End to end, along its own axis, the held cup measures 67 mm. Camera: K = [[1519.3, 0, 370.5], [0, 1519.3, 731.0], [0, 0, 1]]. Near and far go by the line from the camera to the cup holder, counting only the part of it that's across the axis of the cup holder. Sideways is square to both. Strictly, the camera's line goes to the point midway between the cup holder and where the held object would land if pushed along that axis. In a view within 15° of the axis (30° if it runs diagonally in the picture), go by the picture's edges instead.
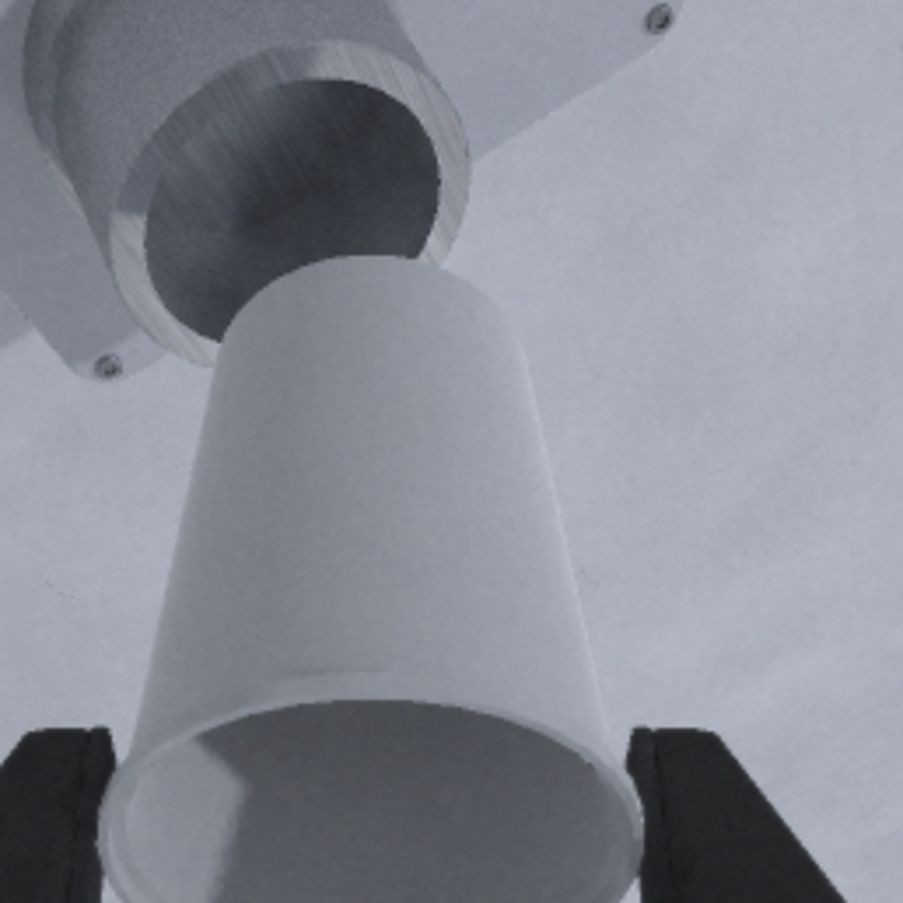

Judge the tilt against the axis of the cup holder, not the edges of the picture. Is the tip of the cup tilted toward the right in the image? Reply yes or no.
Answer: yes

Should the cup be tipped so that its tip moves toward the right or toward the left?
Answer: Its tip should move toward the left.

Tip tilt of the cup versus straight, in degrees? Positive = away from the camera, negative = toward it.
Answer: +11°

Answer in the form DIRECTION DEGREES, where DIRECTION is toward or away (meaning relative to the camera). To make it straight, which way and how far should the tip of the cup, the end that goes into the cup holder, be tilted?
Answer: toward 11

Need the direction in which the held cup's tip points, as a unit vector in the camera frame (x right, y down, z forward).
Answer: [0.00, -0.80, 0.60]

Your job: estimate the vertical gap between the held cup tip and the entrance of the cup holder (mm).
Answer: 29.7

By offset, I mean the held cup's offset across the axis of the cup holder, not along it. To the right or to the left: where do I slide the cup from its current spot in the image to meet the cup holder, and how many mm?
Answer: To the right, 1.4 mm

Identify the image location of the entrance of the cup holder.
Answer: [295, 223]

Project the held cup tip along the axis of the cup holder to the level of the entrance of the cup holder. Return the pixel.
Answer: [291, 238]

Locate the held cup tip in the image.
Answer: [370, 388]
